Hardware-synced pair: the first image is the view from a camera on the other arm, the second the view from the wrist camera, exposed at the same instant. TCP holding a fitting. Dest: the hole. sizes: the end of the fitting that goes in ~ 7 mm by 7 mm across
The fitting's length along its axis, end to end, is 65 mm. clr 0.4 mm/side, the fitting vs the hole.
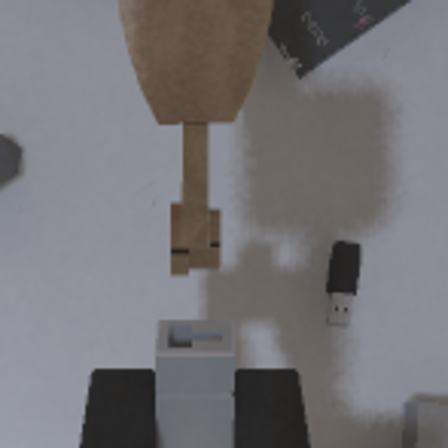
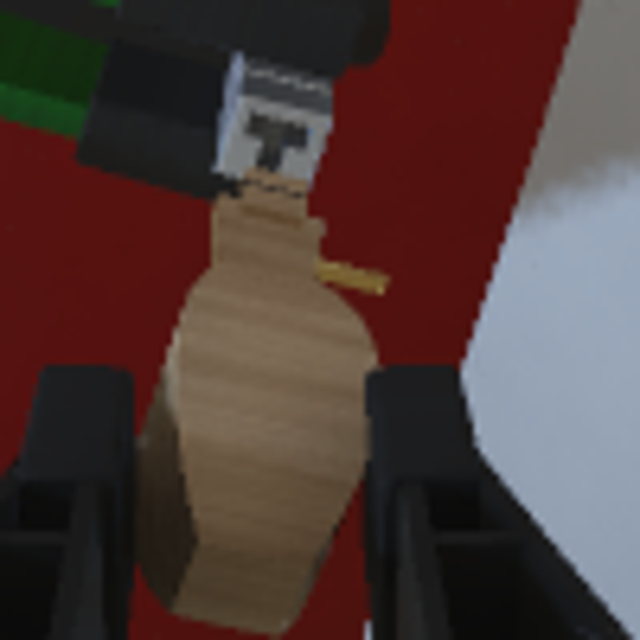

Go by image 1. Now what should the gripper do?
It's lined up and straight, so guide it straight in.
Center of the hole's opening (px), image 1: (195, 335)
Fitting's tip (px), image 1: (195, 266)
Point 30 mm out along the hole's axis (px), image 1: (195, 136)
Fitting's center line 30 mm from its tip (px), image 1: (195, 53)
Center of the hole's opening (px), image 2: (273, 147)
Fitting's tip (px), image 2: (268, 196)
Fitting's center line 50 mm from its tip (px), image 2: (248, 480)
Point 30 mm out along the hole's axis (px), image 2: (263, 289)
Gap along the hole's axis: 11 mm
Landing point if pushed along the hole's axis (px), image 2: (272, 147)
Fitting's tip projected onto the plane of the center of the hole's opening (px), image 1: (195, 336)
